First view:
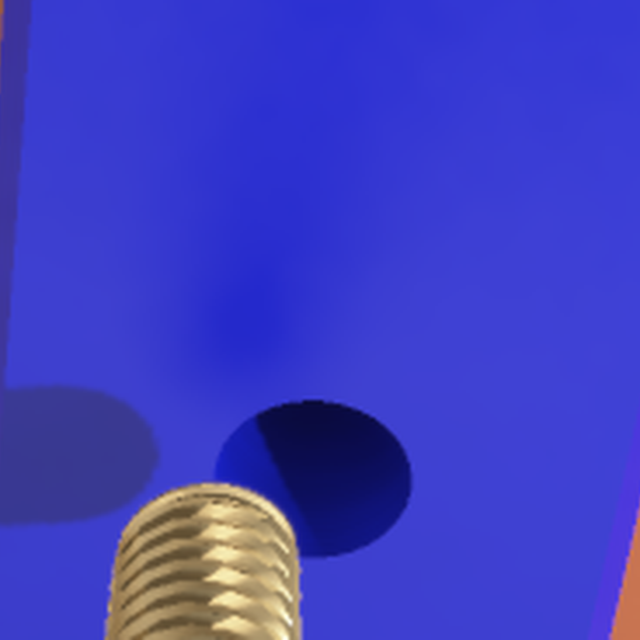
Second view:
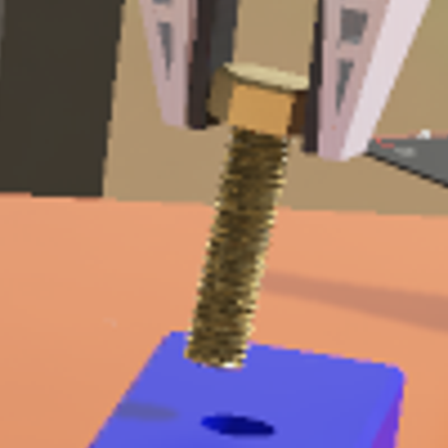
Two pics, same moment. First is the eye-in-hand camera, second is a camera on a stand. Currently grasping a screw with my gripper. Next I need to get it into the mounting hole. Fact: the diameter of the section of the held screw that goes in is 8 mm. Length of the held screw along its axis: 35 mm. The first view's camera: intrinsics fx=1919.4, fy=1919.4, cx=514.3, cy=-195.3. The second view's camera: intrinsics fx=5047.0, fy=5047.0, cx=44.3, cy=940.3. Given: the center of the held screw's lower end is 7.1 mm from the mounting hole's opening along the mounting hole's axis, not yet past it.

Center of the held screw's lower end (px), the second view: (212,361)
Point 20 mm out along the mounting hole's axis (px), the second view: (258,267)
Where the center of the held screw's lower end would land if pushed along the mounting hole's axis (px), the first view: (225,441)
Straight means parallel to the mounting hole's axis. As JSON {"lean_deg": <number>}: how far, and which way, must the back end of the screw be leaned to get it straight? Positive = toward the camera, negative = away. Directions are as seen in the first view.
{"lean_deg": -3}
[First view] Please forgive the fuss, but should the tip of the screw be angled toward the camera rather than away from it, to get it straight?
Yes
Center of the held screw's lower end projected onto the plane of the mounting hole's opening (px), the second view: (205,417)
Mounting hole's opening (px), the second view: (238,426)
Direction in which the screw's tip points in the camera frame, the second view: [-0.20, 0.93, 0.32]
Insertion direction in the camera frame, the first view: [-0.03, -0.37, 0.93]
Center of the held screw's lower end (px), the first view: (207,552)
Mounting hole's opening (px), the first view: (313,480)
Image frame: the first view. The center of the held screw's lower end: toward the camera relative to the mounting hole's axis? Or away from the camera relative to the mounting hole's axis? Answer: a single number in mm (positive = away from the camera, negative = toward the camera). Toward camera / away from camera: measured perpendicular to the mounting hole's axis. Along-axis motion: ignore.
-2
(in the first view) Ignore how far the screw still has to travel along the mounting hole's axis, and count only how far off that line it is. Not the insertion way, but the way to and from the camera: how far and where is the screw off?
2 mm too close to the camera
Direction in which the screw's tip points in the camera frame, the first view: [-0.11, -0.32, 0.94]
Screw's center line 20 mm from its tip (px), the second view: (246,202)
